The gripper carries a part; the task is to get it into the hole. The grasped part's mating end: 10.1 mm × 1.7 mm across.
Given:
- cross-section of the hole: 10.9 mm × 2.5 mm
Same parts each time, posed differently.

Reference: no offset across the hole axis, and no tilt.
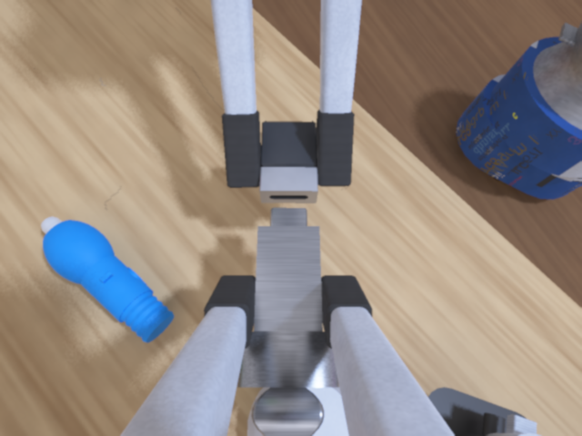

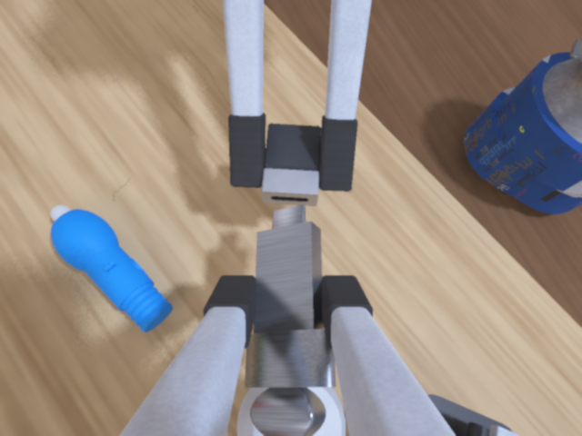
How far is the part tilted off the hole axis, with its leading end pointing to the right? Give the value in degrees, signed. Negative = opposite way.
-3
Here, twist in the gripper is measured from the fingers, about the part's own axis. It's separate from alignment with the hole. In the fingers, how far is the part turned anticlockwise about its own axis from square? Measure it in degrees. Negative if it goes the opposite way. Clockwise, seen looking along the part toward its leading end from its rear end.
28
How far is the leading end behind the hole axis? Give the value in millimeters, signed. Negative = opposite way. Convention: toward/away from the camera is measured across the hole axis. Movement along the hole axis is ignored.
-2
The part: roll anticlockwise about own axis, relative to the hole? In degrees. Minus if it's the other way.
28

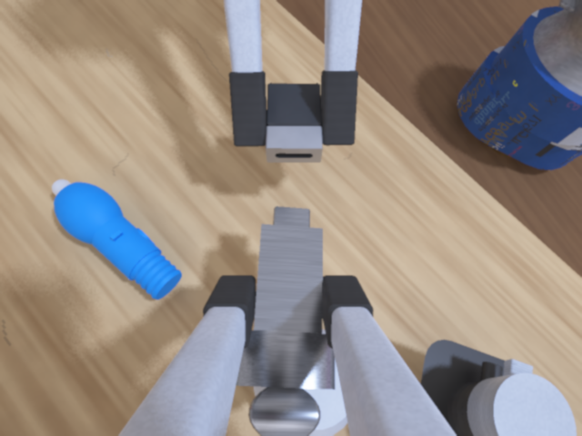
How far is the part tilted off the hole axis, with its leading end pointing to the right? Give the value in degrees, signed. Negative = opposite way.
2
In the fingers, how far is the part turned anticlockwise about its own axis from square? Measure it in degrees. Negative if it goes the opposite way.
-5
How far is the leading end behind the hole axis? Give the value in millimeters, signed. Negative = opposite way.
1
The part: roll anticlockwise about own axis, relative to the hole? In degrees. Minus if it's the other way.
-5

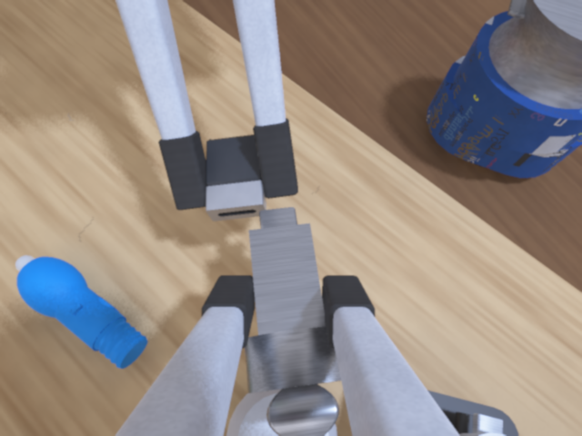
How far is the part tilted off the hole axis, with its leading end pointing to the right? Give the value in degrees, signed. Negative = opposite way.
-3
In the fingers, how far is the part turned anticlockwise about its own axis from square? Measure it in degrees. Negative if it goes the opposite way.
0
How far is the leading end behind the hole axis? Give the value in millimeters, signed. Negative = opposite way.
-2
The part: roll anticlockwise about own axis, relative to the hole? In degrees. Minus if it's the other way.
-6

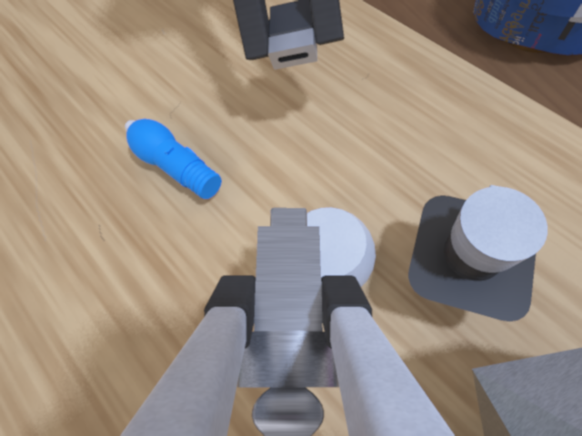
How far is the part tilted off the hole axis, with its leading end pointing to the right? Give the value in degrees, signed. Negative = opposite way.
0
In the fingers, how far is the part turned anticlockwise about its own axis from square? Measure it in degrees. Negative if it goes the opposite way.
0
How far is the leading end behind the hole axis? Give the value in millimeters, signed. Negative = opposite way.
-4
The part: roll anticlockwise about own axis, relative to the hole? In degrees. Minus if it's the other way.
-15

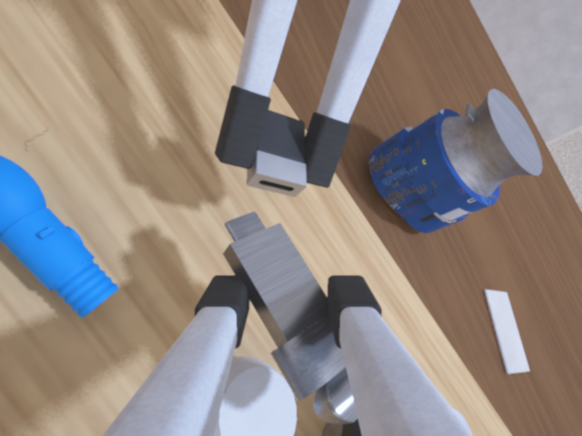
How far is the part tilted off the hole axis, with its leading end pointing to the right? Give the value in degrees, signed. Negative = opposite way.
-32
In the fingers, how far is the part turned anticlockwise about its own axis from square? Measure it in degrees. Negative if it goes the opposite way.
-30
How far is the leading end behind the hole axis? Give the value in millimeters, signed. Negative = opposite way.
-3
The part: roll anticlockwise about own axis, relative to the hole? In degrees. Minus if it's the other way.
0
